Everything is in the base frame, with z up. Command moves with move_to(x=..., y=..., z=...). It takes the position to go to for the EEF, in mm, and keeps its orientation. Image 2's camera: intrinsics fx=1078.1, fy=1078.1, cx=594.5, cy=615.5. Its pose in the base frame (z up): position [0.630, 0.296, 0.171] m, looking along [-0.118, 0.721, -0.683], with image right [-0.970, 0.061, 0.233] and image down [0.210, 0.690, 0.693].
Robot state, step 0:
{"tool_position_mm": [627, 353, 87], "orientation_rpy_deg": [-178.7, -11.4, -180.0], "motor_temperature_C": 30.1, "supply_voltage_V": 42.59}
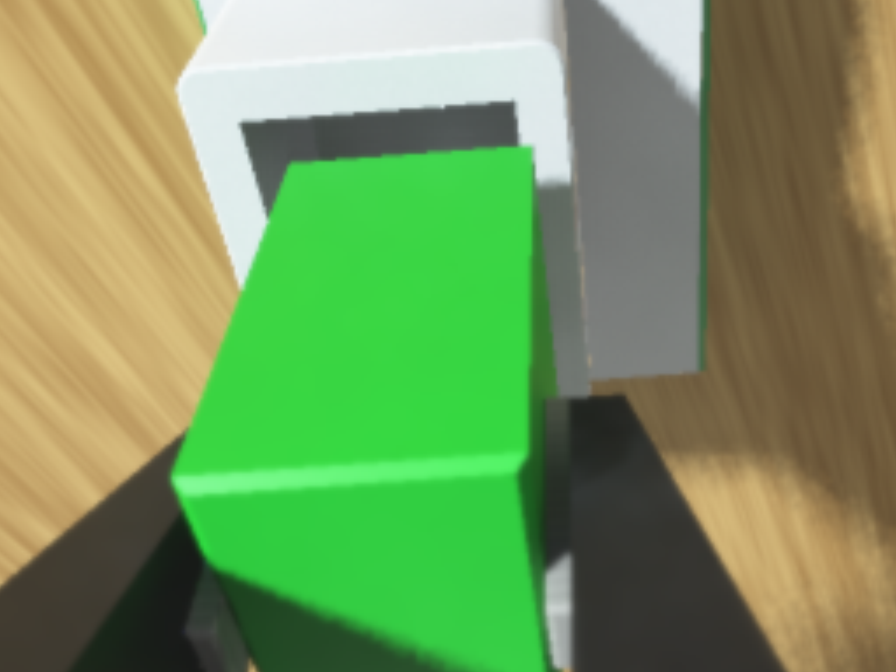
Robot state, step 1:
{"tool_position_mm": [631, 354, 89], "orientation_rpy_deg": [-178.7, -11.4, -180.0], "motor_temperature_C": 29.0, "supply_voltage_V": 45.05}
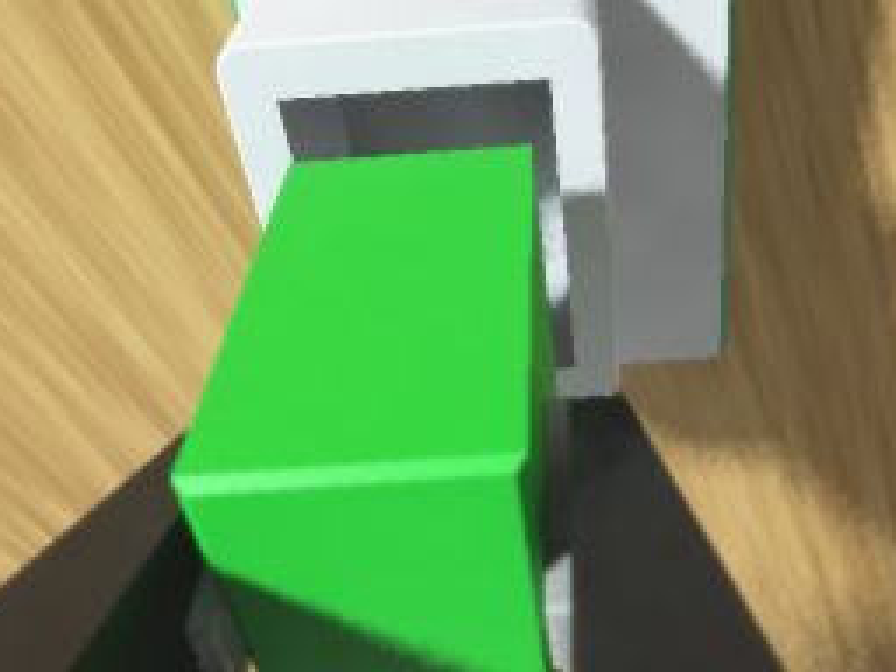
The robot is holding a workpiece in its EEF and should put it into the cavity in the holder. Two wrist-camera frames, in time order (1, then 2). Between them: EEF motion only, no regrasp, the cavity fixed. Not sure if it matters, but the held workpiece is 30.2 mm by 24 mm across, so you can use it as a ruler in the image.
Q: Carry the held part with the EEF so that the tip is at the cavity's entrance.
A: move_to(x=629, y=354, z=80)
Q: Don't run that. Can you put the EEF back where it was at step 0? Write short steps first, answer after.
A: Now at [631, 354, 89]
Move by [-4, -1, -2]
x: 631 - 4 = 627
y: 354 - 1 = 353
z: 89 - 2 = 87
=> move_to(x=627, y=353, z=87)
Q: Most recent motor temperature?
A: 29.0 C
